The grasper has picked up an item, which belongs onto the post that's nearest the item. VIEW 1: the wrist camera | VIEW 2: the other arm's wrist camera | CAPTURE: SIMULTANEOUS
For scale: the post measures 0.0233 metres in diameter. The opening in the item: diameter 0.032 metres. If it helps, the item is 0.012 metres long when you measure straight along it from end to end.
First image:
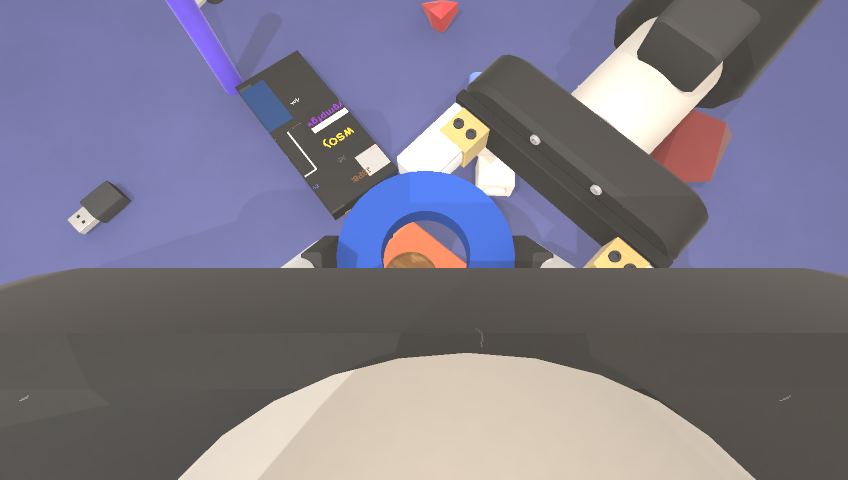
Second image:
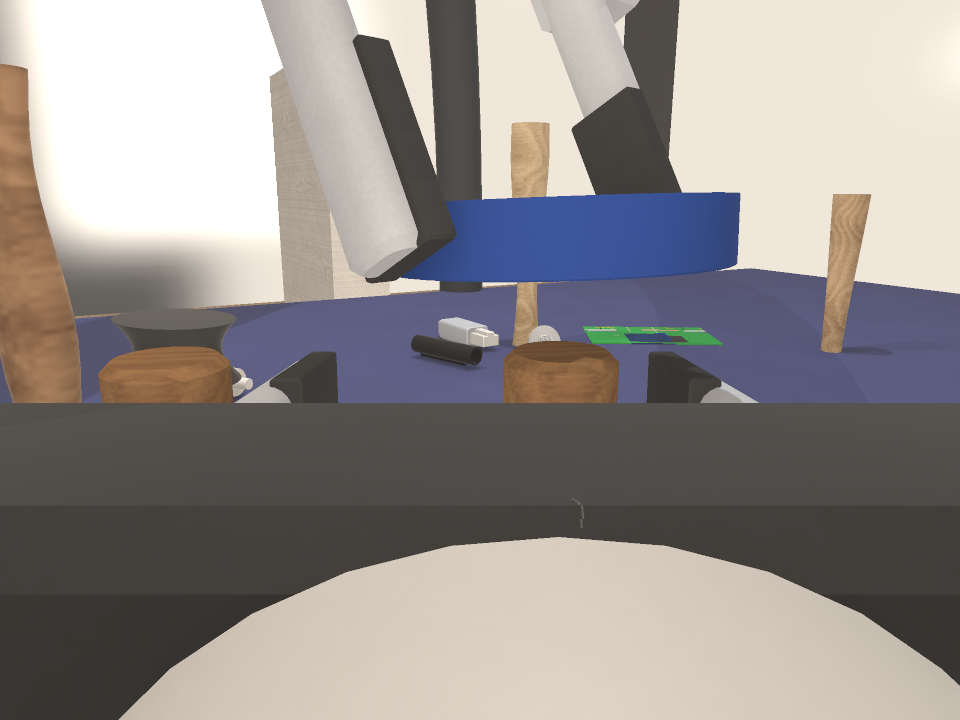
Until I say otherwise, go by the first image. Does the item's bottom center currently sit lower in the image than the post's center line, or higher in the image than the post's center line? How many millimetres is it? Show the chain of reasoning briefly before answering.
Bottom at (425,260), post at (410,276)
Gap along the axis ≈ 17.9 mm
Pushed straight on, it lands at (424,271)
Its miss has a component of 5.8 px toward the top of the picture
Scale that way ≈ 2.3 px/mm
Offset = 5.8 / 2.3 = 2.5 mm
Answer: 2.5 mm higher

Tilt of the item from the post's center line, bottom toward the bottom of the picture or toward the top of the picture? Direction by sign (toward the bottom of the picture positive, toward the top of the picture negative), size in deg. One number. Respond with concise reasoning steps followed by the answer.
Bottom at (425,260)
10 mm back along its center line: (425,254)
If it were straight, that would be at (425,252)
The difference has a component of 1.4 px toward the bottom of the picture
At about 2.66 px/mm, that's 1.4 / 2.66 = 0.5 mm
Its top leans asin(0.5 / 10) = 3° that way, so its bottom points toward the top of the picture
Answer: -3

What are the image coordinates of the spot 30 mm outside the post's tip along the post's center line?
(409,258)

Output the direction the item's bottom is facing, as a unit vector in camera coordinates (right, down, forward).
[0.00, 0.25, 0.97]

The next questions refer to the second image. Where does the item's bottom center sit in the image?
(555,265)

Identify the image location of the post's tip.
(561,351)

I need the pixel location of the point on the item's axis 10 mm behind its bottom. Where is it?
(555,210)

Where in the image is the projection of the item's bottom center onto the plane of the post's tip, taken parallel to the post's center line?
(552,358)
